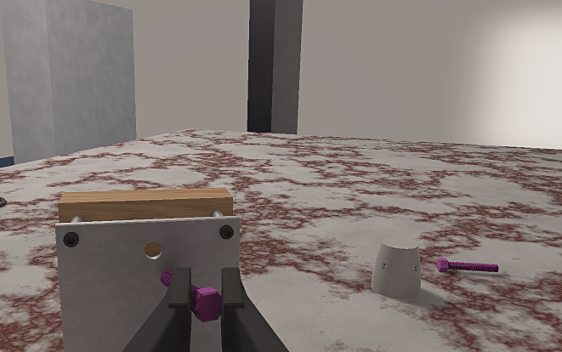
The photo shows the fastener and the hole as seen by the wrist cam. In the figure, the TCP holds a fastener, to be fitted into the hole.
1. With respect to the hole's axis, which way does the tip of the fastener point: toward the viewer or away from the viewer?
away
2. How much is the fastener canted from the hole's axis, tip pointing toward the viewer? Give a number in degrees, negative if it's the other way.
-6
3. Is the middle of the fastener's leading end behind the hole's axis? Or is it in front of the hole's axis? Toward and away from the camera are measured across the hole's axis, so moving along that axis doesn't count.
behind
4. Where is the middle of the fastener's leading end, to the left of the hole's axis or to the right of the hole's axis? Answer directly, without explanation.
right
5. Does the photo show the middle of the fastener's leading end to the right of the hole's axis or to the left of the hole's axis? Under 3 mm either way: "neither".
right
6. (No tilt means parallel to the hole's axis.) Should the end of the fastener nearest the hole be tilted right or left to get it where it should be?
right
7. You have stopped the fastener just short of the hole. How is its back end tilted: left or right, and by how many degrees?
Right, 17°
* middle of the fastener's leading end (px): (167, 277)
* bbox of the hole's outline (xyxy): [143, 242, 162, 259]
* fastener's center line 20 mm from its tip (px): (186, 290)
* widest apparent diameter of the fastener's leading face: 15 px
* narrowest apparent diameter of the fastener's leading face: 14 px
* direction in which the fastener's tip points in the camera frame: [-0.45, -0.08, 0.89]
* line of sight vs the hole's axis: 20°
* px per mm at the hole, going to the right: 2.7
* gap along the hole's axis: 1.9 mm
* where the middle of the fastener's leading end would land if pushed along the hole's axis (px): (166, 275)
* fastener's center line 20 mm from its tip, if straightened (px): (171, 300)
